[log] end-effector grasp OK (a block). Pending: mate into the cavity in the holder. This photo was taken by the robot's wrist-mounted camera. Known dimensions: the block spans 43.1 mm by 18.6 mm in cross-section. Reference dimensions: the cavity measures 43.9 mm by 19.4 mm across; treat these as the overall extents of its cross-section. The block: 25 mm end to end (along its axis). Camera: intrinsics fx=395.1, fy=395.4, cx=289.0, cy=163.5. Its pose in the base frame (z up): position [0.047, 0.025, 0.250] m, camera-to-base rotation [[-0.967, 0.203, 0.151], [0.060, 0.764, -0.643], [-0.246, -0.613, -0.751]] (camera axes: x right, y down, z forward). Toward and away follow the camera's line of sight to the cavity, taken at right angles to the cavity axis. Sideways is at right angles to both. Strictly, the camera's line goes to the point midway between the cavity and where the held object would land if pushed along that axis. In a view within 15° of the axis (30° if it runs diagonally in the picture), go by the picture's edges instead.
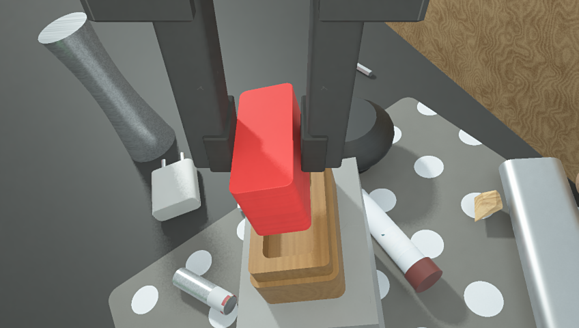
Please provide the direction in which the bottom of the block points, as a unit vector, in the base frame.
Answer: [0.00, 0.00, -1.00]
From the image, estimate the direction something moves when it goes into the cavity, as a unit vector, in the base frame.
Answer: [0.00, 0.00, -1.00]
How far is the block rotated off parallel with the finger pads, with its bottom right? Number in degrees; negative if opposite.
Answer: +14
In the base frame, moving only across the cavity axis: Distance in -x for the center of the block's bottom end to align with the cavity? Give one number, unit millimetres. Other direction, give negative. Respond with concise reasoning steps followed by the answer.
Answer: Move right ≈ -2.4 mm, along [-0.96, -0.28, 0.00]
Move away from the camera ≈ 3.2 mm, along [0.28, -0.96, 0.00]
x: -2.4 × -0.96 + 3.2 × 0.28 = 3.2 mm
Answer: -3.2
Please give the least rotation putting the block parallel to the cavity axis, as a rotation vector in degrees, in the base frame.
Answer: [0, 0, 0]
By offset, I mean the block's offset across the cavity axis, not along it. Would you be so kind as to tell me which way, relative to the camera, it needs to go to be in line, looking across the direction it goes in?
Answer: Away from the camera
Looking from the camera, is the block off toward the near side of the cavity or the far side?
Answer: Near side
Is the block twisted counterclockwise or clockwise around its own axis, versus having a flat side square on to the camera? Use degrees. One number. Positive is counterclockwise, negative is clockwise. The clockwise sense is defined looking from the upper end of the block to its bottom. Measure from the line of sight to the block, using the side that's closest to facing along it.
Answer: -19
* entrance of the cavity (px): (288, 204)
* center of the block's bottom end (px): (283, 179)
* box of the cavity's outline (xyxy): [262, 158, 314, 259]
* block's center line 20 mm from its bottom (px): (267, 142)
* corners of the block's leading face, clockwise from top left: (261, 139), (307, 131), (311, 229), (255, 237)
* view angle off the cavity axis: 36 degrees
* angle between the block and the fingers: 14 degrees
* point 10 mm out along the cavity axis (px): (281, 190)
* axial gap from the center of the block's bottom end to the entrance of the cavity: 19.3 mm
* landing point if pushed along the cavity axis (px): (296, 208)
